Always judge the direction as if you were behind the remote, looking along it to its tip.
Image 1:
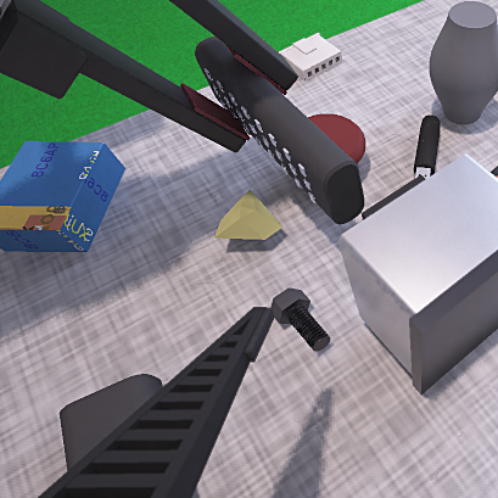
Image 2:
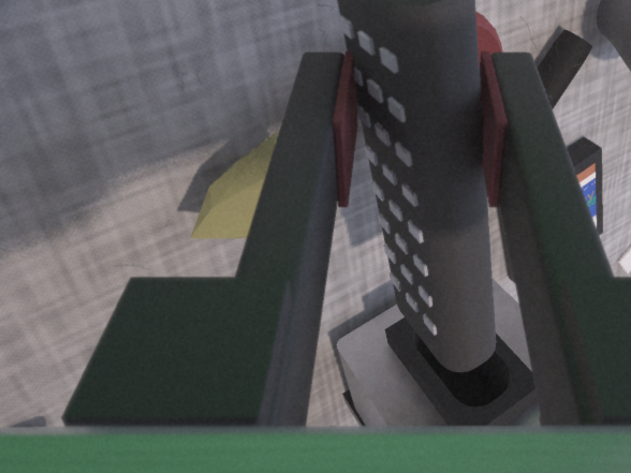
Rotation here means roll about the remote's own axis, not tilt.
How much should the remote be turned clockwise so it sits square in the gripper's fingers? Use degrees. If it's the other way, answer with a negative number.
32

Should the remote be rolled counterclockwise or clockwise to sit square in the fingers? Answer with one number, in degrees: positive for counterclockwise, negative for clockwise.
-32
